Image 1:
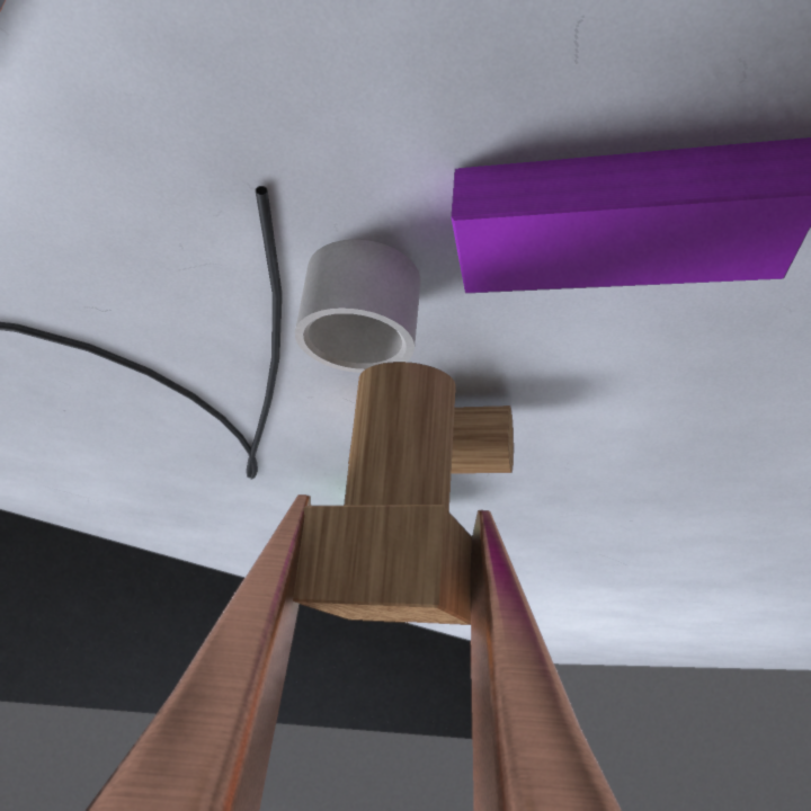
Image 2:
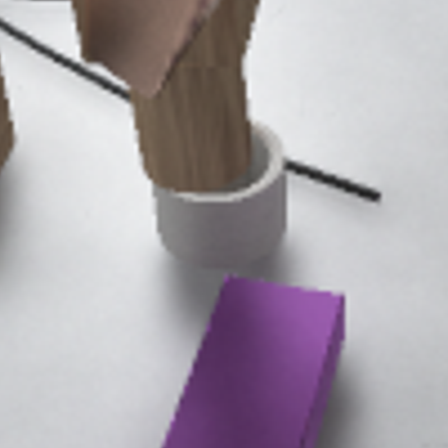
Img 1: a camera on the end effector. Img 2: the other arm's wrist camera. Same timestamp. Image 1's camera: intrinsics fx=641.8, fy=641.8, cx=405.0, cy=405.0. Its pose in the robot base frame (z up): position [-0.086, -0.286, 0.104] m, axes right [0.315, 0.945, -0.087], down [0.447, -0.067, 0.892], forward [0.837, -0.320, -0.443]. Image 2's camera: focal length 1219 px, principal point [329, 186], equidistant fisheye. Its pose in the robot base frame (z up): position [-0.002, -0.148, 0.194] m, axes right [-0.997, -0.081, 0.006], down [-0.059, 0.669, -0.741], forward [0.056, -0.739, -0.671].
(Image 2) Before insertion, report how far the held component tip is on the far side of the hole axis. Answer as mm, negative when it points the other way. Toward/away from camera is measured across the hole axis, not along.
-13.9
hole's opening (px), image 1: [354, 343]
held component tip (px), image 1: [407, 384]
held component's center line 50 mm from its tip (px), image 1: [388, 605]
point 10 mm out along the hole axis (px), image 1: [349, 378]
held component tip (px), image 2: [197, 156]
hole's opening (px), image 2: [216, 155]
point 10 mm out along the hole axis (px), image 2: [214, 120]
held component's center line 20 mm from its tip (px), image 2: [185, 77]
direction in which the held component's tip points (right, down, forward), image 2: [0.04, 0.75, 0.66]
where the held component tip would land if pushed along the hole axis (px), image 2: [201, 200]
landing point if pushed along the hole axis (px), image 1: [411, 340]
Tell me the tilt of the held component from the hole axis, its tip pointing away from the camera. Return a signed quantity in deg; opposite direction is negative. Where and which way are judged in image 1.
-3
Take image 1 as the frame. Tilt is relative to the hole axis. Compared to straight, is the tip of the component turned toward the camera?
Yes
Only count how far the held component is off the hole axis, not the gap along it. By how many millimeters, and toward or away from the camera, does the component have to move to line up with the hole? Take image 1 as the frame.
4.8 mm away from the camera.
